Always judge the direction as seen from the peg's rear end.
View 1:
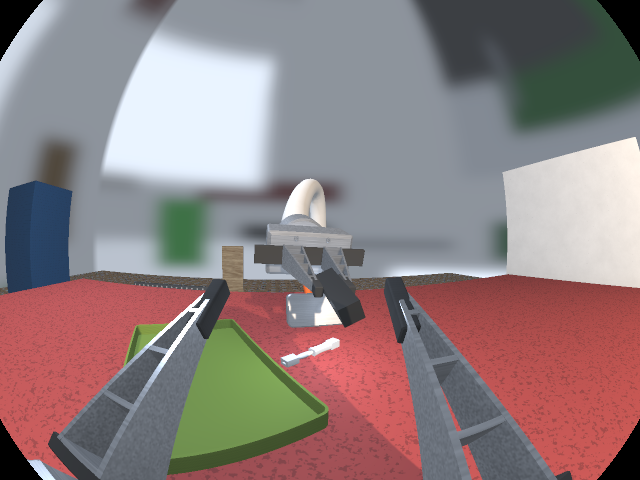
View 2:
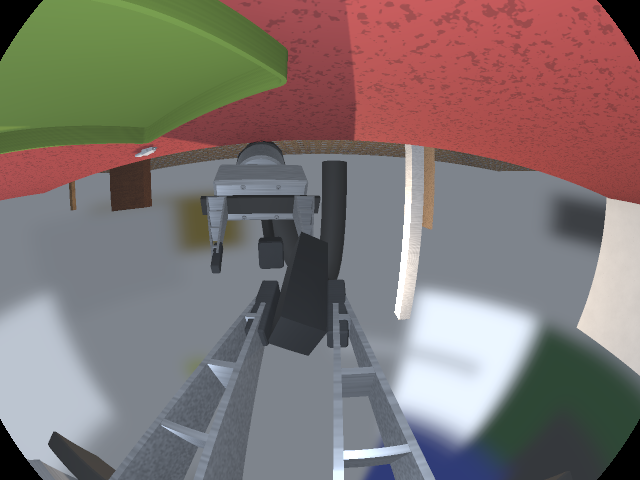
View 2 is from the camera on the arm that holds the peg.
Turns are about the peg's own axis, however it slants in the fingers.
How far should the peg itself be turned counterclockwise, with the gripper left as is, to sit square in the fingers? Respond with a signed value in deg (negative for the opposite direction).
27
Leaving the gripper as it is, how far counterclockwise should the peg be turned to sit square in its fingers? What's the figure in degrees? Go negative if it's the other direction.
27
